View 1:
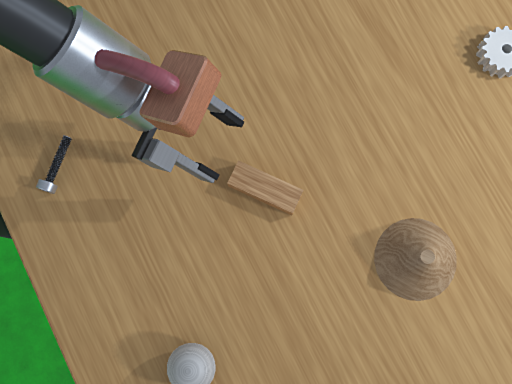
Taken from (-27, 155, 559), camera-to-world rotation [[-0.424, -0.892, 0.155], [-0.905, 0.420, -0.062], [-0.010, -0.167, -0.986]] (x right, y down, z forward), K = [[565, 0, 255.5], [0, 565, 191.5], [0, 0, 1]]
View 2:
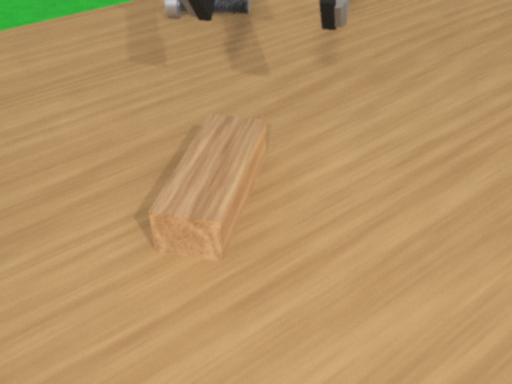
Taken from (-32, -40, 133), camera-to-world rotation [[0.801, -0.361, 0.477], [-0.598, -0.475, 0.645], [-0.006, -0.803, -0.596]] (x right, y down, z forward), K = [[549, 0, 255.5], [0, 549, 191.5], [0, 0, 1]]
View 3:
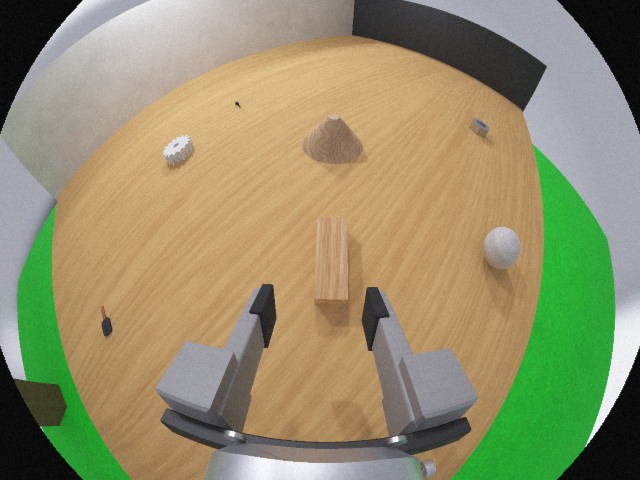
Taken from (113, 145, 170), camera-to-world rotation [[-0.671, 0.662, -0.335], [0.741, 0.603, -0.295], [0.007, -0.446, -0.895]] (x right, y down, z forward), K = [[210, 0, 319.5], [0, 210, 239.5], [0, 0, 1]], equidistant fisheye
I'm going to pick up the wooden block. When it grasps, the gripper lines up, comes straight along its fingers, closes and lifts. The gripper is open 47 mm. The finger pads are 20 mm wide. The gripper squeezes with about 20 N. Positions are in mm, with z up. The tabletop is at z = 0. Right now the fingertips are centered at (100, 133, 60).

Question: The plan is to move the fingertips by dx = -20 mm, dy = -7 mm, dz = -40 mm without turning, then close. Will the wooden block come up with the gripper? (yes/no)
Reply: yes
